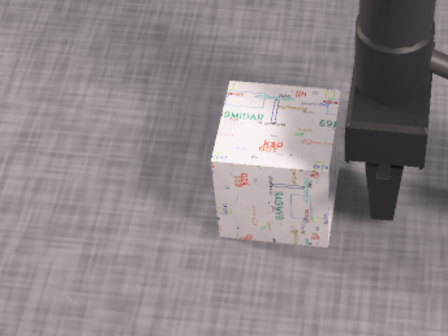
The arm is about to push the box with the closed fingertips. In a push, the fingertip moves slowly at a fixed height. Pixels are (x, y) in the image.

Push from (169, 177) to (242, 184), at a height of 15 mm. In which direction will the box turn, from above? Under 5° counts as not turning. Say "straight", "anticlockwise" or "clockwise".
straight
